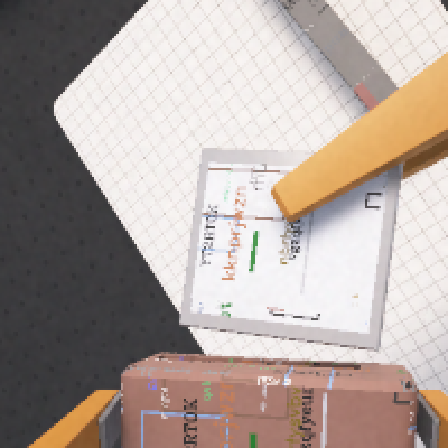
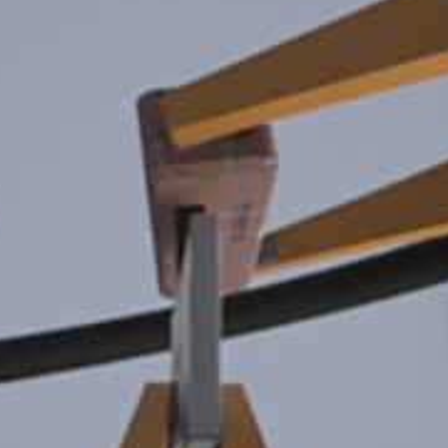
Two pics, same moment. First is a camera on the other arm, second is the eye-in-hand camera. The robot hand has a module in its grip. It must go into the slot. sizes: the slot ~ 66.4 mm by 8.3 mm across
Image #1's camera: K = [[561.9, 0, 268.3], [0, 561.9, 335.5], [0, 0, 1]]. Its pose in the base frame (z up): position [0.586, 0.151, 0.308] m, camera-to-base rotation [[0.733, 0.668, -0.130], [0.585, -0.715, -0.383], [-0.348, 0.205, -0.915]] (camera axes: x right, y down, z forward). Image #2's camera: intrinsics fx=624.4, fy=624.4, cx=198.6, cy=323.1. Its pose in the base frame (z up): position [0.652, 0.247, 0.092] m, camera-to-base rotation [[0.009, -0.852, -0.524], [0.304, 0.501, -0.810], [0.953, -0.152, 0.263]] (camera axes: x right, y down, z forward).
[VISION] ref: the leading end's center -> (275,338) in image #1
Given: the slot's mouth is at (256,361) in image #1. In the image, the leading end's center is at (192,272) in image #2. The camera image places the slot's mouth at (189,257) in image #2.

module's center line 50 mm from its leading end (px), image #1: (295,183)

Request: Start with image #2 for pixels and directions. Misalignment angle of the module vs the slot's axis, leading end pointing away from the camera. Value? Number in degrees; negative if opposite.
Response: 5

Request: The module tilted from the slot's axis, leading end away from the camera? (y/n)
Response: yes
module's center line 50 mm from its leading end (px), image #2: (190,432)

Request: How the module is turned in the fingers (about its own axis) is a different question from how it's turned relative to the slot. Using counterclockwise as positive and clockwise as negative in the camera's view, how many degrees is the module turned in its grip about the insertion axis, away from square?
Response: -6°

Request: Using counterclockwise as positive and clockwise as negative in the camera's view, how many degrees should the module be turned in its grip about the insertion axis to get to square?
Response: +6°

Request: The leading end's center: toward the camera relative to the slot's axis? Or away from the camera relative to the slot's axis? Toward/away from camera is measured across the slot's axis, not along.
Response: toward

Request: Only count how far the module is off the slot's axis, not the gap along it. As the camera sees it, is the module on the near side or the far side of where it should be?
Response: the near side

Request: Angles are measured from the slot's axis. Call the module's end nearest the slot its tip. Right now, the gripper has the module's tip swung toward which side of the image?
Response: Right

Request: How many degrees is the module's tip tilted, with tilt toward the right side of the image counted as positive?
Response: 8°
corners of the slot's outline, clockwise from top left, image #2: (174,206), (205,203), (200,294), (178,296)

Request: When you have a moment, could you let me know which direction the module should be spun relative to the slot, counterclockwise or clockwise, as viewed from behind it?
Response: Counterclockwise

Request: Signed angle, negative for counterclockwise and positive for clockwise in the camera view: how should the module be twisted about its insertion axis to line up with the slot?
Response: -6°
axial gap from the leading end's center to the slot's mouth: 8 mm
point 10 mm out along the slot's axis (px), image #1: (257,331)
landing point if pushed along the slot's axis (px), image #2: (189,249)
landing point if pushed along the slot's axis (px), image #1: (275,362)
